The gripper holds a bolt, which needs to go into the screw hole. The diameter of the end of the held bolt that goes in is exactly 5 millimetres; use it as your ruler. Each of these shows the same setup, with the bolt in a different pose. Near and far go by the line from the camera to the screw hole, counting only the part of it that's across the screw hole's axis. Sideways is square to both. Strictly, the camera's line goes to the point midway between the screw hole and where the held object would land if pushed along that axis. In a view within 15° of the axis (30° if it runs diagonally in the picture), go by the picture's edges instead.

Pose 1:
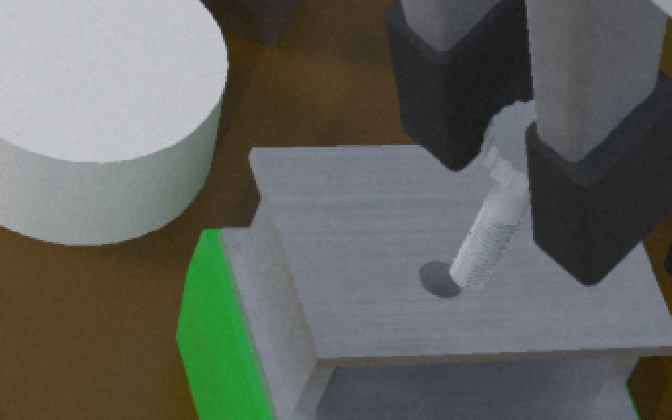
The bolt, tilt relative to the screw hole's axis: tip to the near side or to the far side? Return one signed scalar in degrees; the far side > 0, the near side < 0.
3

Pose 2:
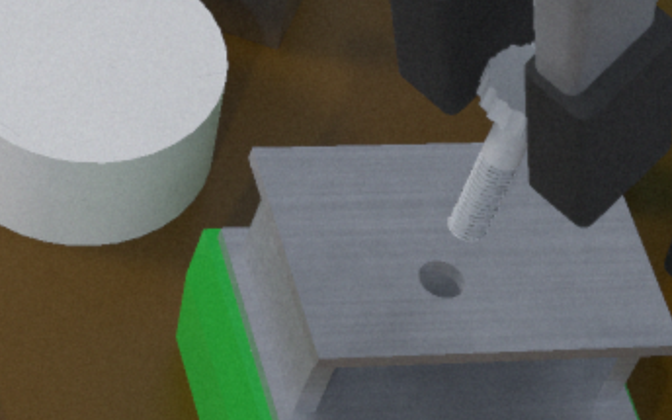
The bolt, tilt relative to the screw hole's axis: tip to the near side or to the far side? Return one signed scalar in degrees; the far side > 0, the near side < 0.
0

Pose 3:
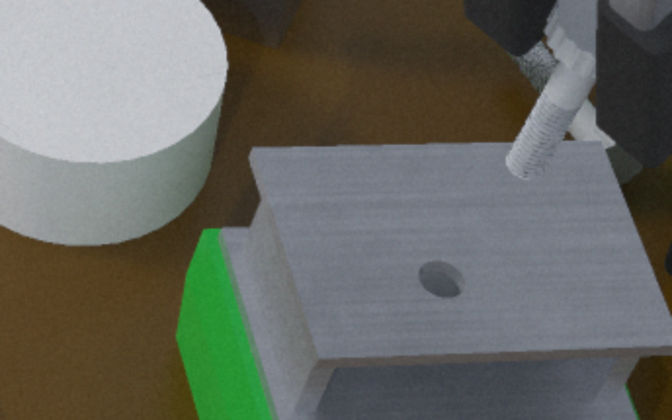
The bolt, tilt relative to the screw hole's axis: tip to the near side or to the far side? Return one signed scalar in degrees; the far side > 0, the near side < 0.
1

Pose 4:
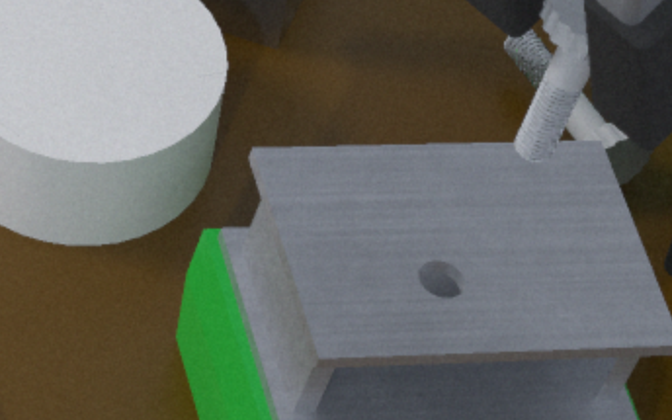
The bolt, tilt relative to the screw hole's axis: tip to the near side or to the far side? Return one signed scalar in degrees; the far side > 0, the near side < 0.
3

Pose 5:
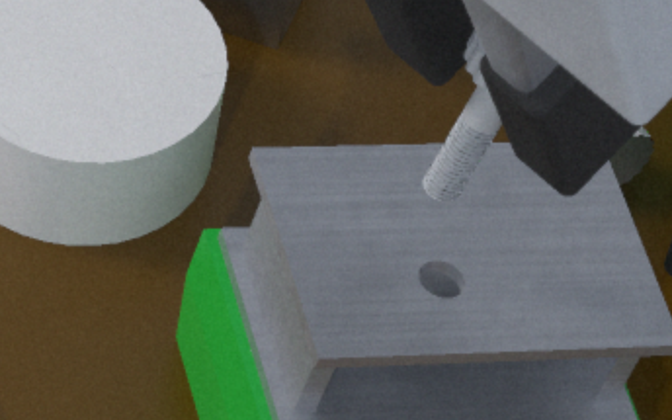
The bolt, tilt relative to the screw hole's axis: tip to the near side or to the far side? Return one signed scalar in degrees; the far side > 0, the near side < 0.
0

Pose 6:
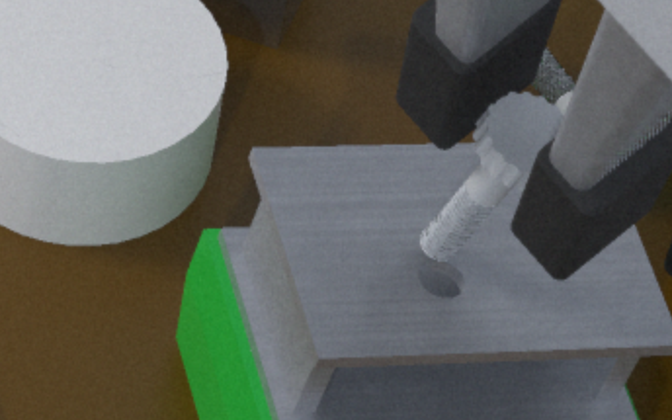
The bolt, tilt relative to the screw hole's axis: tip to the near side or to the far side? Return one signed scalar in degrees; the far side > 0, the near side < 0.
5

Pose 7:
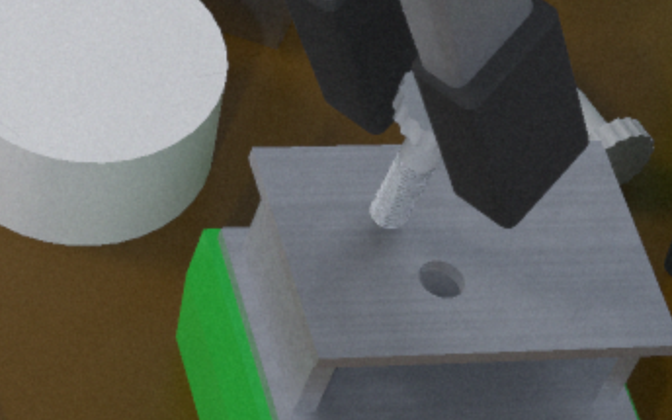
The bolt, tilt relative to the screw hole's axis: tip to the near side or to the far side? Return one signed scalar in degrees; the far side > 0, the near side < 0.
9

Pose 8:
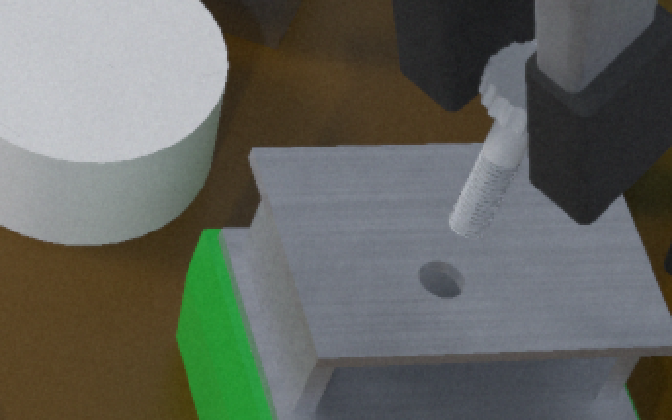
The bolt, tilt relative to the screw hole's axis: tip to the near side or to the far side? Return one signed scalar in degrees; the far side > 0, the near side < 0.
0
